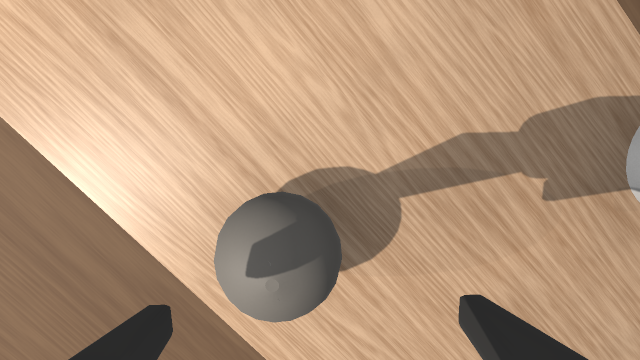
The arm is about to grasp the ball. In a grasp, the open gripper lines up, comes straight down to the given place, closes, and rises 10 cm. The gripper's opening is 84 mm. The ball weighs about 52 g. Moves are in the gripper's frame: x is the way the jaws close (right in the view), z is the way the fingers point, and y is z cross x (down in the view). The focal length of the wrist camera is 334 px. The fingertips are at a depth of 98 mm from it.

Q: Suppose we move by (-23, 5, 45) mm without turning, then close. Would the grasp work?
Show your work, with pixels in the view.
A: Open fingertips: (160, 267) and (358, 261)
Their height above the table: 33 mm
Way in: clear.
The fingers overlap it by 22 mm from their tips.
Width at the pads: 53 mm
Once gripped, the pads press on it about 10° from head-on.
Weight: about 52 g
Center of mass: (279, 254), 2 mm horizontally from the middle of where it's gripped
The pads can hold that.
Answer: Yes.

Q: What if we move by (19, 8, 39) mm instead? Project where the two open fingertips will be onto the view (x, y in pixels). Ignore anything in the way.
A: (259, 278) and (462, 272)

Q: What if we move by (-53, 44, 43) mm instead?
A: (100, 356) and (292, 349)

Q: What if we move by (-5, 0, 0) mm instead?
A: (155, 319) and (442, 310)

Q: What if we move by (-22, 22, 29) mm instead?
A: (150, 327) and (367, 319)

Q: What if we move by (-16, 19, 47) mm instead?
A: (183, 294) and (374, 288)

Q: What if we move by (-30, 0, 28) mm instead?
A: (121, 276) and (347, 269)
